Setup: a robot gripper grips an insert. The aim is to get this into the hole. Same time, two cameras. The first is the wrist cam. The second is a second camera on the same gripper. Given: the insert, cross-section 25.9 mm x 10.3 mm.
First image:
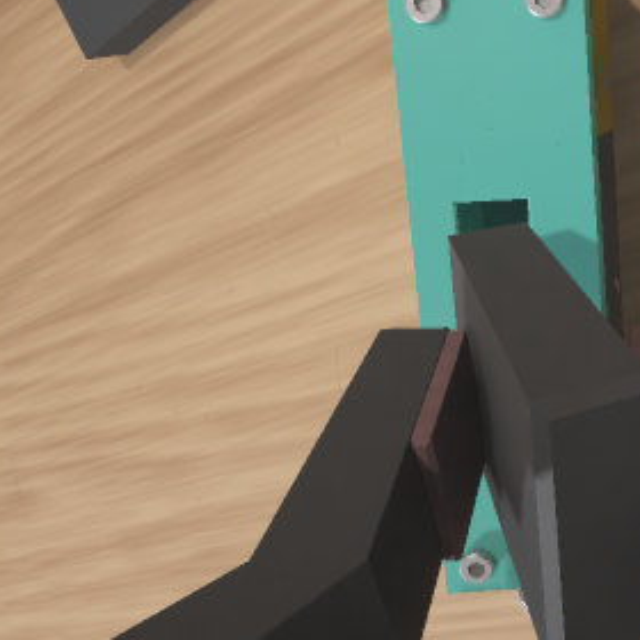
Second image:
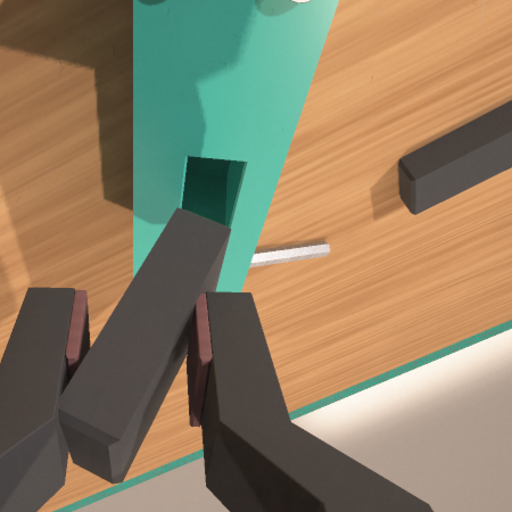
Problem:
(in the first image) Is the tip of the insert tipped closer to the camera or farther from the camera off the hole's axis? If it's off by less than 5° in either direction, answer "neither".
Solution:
Farther

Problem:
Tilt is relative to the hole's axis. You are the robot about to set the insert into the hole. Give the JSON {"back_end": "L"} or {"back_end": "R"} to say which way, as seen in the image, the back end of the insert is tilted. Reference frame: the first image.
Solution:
{"back_end": "R"}

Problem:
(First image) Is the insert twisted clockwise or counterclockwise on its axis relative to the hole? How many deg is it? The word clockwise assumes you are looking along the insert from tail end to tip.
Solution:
0°

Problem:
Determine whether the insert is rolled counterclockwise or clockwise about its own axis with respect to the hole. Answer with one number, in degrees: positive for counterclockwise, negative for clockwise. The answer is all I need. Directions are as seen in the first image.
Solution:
0

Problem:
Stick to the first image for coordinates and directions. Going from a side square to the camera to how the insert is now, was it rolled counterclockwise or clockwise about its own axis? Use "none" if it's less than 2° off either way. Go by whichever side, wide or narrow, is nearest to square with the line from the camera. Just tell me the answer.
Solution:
Clockwise

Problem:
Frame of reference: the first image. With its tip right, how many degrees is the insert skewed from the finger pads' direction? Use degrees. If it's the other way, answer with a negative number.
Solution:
-26

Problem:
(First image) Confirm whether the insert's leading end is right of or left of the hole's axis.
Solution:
Right

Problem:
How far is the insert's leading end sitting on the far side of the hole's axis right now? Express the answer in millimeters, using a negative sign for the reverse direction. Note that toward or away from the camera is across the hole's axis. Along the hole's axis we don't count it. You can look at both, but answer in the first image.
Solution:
-1

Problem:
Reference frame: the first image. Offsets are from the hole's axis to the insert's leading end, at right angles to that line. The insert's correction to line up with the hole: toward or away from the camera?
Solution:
Away
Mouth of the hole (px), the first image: [498, 283]
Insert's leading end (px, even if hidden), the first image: [493, 316]
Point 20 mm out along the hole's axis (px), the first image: [474, 350]
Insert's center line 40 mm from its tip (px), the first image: [592, 511]
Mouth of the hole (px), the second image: [207, 205]
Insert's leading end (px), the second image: [198, 256]
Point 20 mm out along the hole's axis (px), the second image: [203, 289]
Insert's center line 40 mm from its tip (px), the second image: [97, 439]
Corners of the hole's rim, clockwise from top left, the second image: [187, 157], [244, 163], [224, 245], [177, 240]
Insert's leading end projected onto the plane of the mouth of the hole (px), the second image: [201, 207]
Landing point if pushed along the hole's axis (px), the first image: [505, 278]
